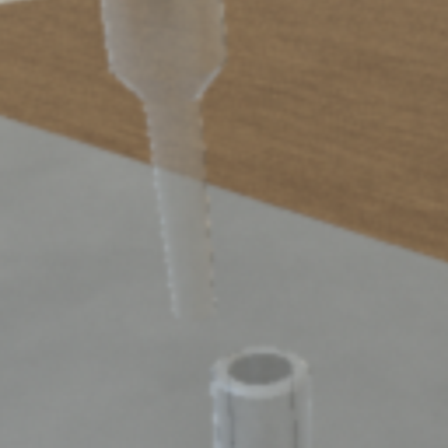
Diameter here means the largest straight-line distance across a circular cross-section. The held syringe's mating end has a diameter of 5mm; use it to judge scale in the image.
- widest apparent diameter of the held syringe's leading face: 41 px
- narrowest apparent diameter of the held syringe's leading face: 19 px
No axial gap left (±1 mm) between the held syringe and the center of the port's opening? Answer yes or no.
no
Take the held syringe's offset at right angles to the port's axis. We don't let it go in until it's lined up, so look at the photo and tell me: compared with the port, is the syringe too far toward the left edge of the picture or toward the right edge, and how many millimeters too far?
Toward the left edge, 6 mm
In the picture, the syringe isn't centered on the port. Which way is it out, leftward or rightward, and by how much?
Leftward, 6 mm
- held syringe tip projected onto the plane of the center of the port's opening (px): (197, 356)
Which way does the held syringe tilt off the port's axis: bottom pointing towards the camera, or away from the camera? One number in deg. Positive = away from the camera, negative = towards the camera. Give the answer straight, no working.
2
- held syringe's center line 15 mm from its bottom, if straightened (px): (184, 163)
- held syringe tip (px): (194, 311)
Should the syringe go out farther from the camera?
No
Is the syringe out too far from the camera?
Yes
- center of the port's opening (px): (260, 368)
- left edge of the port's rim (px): (227, 370)
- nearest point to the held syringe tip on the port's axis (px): (258, 323)
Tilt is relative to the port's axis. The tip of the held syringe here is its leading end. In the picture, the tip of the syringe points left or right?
right
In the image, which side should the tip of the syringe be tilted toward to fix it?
Left
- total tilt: 3°
